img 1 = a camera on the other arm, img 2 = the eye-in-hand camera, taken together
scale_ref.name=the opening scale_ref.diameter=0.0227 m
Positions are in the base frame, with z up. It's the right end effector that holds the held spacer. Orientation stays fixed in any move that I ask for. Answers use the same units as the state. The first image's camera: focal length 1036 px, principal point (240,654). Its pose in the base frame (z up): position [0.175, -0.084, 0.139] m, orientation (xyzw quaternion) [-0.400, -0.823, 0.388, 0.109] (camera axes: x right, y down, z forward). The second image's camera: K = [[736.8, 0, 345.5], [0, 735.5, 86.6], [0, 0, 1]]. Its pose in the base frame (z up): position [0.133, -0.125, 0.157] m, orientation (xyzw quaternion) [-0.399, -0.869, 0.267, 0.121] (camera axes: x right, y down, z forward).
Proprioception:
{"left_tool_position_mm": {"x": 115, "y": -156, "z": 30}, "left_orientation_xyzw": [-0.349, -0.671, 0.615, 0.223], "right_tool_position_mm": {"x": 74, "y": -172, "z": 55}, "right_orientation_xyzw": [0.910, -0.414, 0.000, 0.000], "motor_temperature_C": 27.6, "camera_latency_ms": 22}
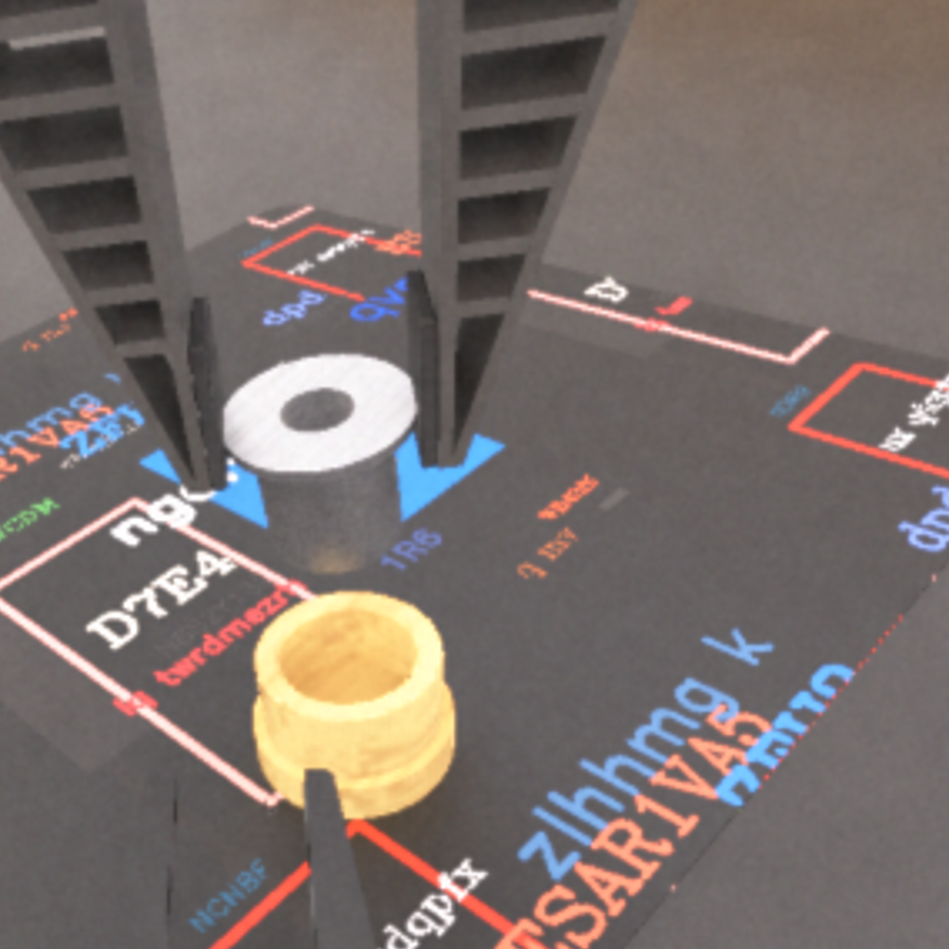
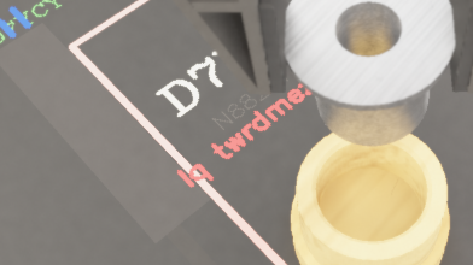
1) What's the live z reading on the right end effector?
55 mm
